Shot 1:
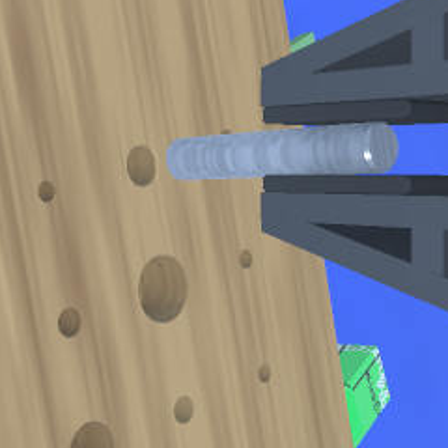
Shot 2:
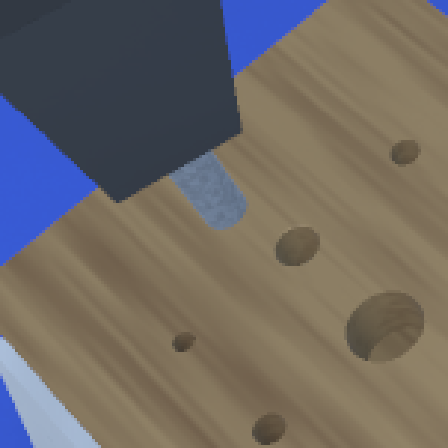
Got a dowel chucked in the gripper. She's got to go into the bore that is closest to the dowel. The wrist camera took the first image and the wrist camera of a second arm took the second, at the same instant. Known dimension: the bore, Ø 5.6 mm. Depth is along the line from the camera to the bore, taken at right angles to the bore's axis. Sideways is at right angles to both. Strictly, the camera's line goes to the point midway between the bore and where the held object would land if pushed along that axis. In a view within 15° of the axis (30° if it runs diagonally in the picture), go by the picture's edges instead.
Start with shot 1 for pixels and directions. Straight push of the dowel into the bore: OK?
No. Tilt the dowel's tail end 3° away from the camera, pivoting on its tip. Shift the dowel 0.5 mm down in the image and 4.8 mm away from the camera. Then guide it straight in.
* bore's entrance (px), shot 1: [142, 165]
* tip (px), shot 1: [179, 159]
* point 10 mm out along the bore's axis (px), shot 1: [198, 162]
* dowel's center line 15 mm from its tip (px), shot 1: [273, 153]
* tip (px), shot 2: [226, 211]
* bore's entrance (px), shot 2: [296, 245]
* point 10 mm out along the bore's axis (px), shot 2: [268, 197]
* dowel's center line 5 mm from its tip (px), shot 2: [209, 188]
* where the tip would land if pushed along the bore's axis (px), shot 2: [260, 265]
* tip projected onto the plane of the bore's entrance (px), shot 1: [116, 163]
